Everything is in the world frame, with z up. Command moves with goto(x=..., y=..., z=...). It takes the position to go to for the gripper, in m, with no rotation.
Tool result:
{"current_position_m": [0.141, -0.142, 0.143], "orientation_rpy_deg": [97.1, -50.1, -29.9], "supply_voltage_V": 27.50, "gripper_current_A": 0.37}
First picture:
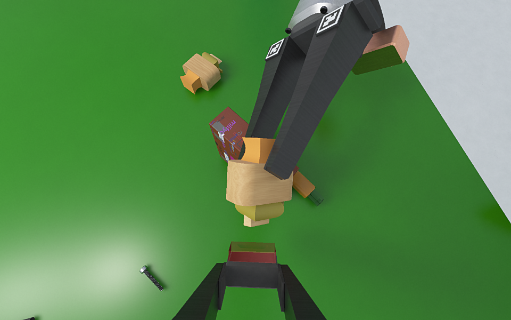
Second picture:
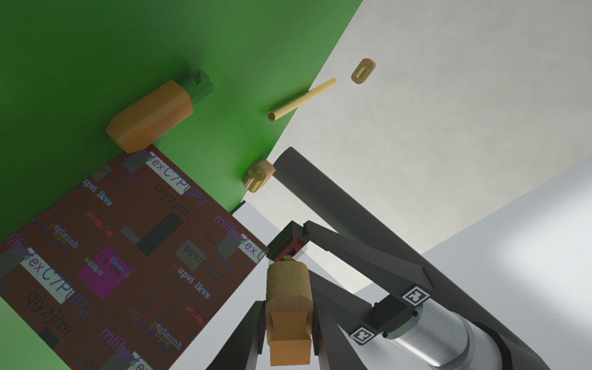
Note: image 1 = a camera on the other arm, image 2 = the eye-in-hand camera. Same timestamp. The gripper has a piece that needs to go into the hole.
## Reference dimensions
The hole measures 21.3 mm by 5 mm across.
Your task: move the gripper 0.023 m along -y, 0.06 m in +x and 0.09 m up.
goto(x=0.201, y=-0.165, z=0.233)
